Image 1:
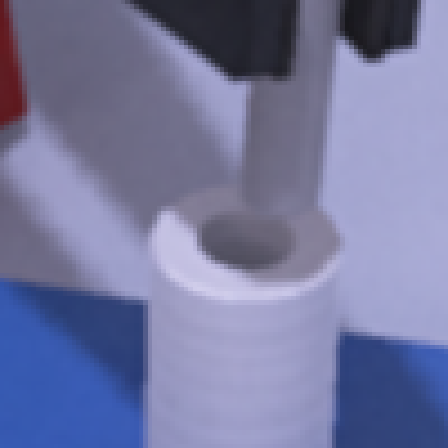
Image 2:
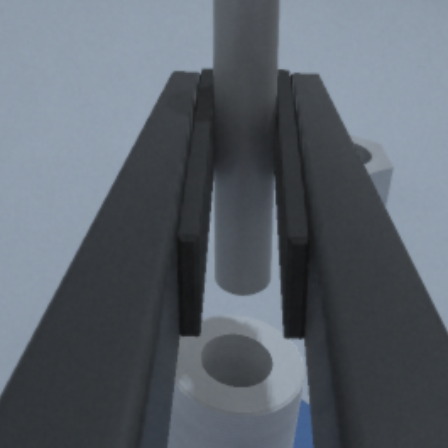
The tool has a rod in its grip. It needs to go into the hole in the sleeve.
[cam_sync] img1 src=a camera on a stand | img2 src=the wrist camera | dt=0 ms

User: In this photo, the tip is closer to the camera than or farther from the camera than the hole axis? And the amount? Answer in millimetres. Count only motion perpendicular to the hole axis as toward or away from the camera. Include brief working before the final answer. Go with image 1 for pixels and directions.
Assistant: Image 1: tip at (278, 200), hole at (246, 239)
Image 2: tip at (242, 280), hole at (236, 359)
Let g be the gap along the axis, d the offset away from image 1's camera, and s the offset to the right in image 1
s ≈ 3.2 mm
In image 1 it looks 4.2 mm out along the axis: 0.8 g + 0.6 d = 4.2
In image 2 it looks 11.2 mm out along the axis: 0.75 g - 0.61 d + 0.27 s = 11.2
Solving: g = 9.3 mm, d = -5.5 mm
Final answer: closer, 5.5 mm

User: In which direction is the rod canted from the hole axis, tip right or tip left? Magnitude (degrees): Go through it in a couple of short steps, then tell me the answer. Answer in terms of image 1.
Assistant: Tip at (278, 200)
10 mm back along its center line: (287, 117)
If it were straight, that would be at (282, 123)
The difference has a component of 5.0 px right
At about 9.61 px/mm, that's 5.0 / 9.61 = 0.5 mm
Its rear end leans asin(0.5 / 10) = 3° that way, so its tip points left
Final answer: left, 3°

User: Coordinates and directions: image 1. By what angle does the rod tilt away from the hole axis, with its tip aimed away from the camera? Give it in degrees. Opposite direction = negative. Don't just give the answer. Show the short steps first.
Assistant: If it were straight, the rod would be seen about 53° from end-on
It's seen about 60° from end-on
Its rear end leans 60 - 53 = 7° farther from the camera, so its tip points closer to the camera
Final answer: -7
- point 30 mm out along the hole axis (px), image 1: (256, 7)
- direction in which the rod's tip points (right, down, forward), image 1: [-0.05, 0.80, 0.60]
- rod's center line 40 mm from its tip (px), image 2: (246, 39)
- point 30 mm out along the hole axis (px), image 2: (260, 182)
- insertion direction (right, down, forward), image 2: [-0.10, 0.94, 0.32]
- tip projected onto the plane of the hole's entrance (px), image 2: (236, 330)
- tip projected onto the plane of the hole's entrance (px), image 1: (275, 271)

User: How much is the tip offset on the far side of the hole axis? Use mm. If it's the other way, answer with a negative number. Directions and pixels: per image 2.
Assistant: 6.4
